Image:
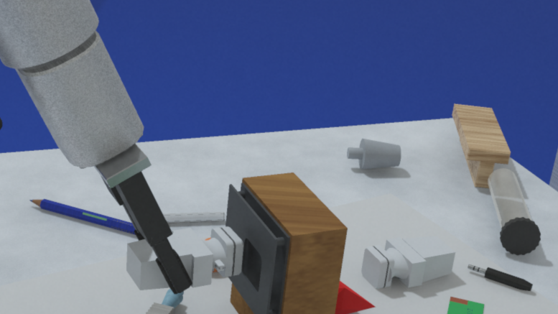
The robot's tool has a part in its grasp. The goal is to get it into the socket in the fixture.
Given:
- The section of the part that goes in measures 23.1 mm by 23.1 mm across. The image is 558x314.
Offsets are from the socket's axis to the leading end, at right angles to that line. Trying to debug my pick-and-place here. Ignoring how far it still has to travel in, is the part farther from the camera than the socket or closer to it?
Farther
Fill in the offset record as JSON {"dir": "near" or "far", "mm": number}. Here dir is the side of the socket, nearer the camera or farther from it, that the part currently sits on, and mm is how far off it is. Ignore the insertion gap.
{"dir": "far", "mm": 4.7}
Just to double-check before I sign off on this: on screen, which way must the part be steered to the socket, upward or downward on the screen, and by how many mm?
Downward, 10.5 mm
